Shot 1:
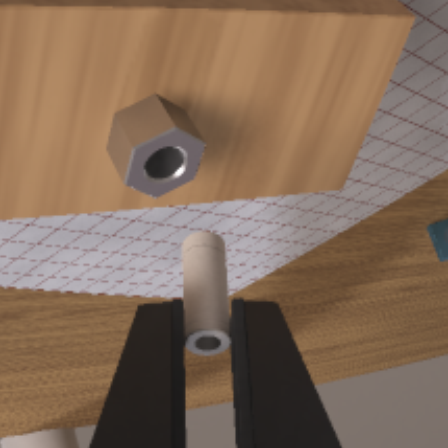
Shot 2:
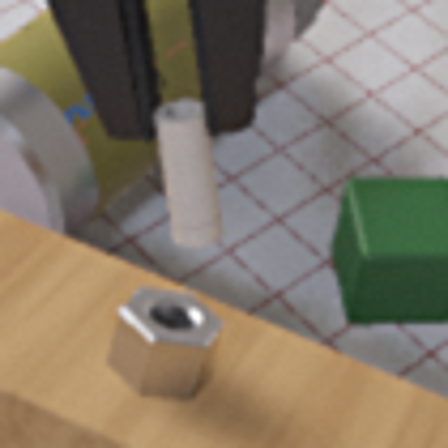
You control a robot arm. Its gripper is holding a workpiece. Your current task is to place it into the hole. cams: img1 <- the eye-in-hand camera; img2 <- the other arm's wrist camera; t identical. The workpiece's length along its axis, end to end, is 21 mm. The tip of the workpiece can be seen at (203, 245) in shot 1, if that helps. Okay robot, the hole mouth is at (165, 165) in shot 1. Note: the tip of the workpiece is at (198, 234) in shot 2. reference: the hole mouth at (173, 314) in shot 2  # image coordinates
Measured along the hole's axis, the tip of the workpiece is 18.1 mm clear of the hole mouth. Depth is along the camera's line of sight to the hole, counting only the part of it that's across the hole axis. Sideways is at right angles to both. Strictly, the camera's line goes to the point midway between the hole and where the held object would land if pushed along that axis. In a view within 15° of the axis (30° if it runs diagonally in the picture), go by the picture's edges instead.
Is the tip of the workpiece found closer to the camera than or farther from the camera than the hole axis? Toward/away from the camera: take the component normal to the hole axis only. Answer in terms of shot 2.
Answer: Closer
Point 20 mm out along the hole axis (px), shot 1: (206, 236)
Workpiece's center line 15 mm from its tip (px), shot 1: (206, 312)
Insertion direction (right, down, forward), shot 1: [-0.37, -0.58, 0.73]
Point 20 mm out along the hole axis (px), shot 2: (202, 211)
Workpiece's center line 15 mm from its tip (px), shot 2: (185, 148)
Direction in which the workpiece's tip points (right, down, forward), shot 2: [0.17, 0.90, 0.40]
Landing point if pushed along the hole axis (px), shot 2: (171, 329)
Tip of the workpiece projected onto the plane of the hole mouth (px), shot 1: (167, 181)
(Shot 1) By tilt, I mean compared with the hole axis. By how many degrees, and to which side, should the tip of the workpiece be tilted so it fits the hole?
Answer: 20° to the left
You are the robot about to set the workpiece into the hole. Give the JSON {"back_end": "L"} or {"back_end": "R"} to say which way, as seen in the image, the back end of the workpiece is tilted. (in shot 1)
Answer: {"back_end": "L"}
